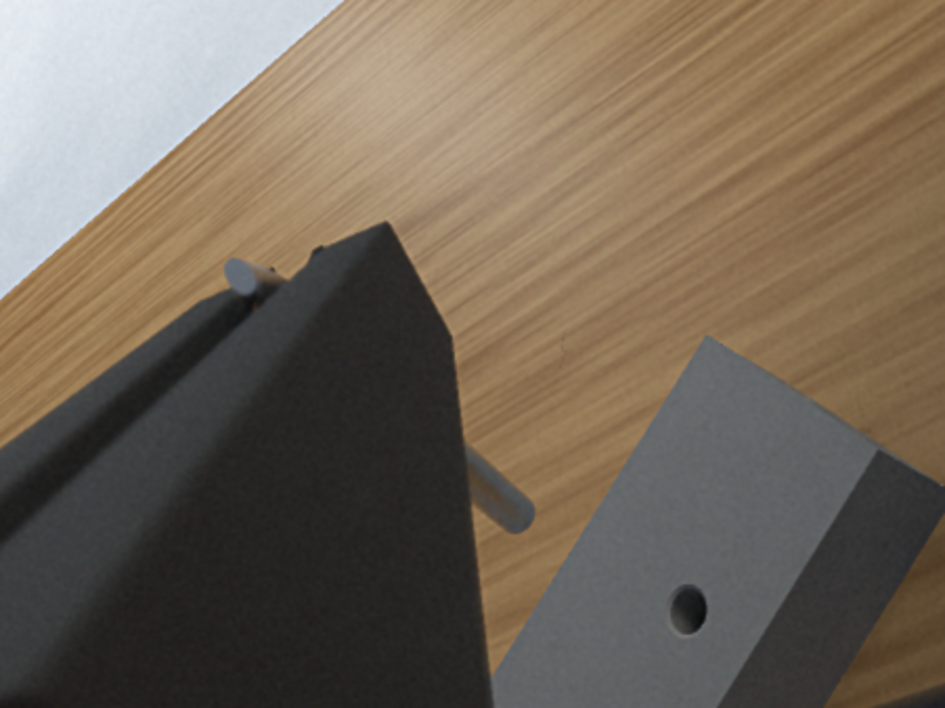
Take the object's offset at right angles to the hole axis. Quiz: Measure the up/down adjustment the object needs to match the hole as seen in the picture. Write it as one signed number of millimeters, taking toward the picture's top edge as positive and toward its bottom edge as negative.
-4.3 mm

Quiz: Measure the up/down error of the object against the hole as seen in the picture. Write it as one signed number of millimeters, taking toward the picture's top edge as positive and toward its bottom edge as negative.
+4.3 mm

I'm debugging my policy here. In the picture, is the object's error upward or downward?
Upward

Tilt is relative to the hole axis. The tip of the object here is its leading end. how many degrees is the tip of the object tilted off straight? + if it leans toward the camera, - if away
-17°

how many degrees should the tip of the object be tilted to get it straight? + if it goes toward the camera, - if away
+17°

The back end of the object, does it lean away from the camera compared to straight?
No

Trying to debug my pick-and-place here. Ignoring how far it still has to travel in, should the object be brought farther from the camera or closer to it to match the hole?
Closer

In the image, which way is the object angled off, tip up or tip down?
Tip down
